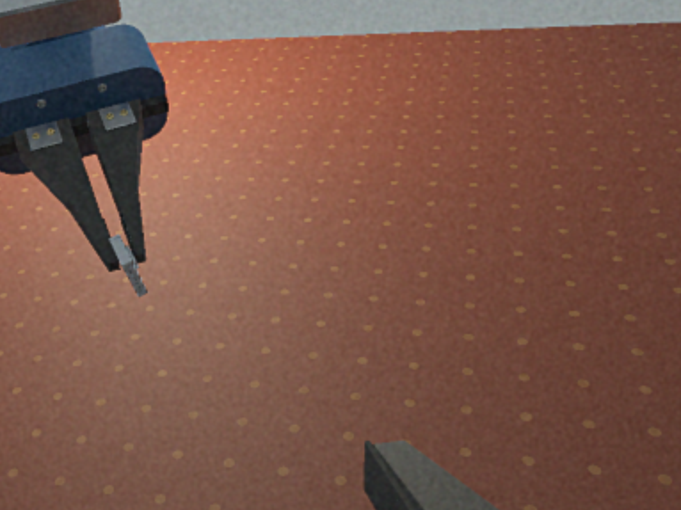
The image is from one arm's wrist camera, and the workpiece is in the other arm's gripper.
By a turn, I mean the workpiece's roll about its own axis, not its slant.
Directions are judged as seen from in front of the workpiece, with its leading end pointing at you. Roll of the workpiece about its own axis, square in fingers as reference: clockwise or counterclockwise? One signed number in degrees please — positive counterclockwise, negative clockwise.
+12
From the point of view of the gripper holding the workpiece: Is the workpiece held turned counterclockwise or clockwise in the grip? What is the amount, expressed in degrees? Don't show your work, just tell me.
clockwise, 12 deg
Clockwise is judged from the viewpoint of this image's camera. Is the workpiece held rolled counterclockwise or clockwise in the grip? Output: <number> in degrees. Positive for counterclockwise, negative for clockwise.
+12
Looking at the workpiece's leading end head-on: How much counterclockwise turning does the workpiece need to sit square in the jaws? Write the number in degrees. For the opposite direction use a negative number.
-12
